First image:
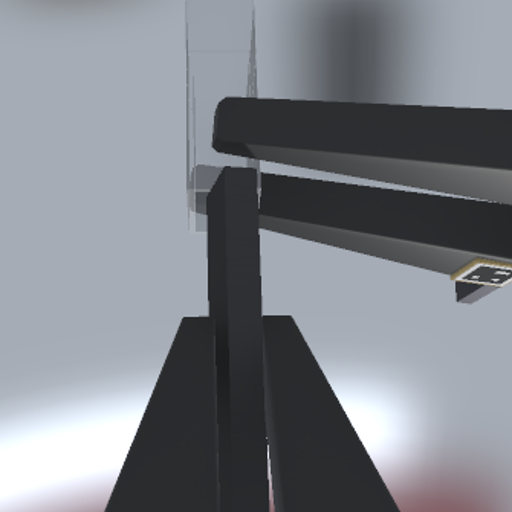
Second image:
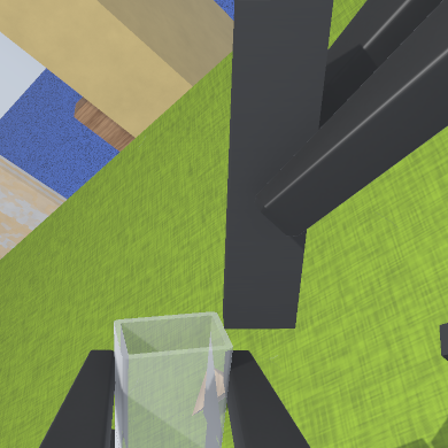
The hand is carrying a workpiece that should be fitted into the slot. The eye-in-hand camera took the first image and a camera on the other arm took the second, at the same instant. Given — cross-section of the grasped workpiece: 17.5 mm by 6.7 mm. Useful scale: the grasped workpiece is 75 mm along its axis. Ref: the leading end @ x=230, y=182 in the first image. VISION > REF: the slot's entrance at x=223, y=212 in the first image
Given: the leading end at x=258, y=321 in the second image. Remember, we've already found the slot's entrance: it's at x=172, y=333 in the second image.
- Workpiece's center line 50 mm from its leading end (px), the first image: x=237, y=424
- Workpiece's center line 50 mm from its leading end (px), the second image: x=273, y=126
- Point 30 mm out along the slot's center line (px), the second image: x=177, y=225
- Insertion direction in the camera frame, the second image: [-0.04, 0.84, 0.54]
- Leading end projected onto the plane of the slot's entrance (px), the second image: x=257, y=329
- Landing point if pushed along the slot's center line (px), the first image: x=230, y=172
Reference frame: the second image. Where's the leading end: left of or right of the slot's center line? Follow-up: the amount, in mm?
Right, 21.1 mm
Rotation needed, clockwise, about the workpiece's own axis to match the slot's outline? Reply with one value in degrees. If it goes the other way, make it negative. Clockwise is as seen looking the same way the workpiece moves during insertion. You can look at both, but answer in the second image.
-12.0
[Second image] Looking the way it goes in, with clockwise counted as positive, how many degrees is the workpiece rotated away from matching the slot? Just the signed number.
+12.0
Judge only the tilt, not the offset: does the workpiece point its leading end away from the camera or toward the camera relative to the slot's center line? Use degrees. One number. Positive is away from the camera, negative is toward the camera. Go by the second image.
1.3
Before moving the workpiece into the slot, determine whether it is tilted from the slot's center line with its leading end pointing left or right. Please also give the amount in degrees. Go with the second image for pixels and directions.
Right, 2.9 deg
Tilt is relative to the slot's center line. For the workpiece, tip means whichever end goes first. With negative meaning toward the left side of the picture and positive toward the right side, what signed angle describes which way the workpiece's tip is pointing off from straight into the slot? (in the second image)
+2.9°
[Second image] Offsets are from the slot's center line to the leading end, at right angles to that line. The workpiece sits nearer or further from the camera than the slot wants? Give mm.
Further, 5.7 mm.
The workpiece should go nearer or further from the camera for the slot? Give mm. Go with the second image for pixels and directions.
Nearer, 5.7 mm.
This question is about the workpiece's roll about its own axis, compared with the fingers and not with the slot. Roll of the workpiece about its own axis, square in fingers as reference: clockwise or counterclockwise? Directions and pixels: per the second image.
Clockwise
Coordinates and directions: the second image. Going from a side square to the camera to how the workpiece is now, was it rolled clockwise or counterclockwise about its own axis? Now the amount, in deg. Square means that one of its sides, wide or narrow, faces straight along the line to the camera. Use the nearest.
Counterclockwise, 8.8 deg
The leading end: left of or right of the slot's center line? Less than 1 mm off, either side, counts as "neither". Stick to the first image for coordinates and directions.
Right
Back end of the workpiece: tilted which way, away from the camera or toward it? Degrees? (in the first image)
Away from the camera, 3.2°
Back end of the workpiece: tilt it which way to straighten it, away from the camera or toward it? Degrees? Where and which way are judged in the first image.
Toward the camera, 3.2°
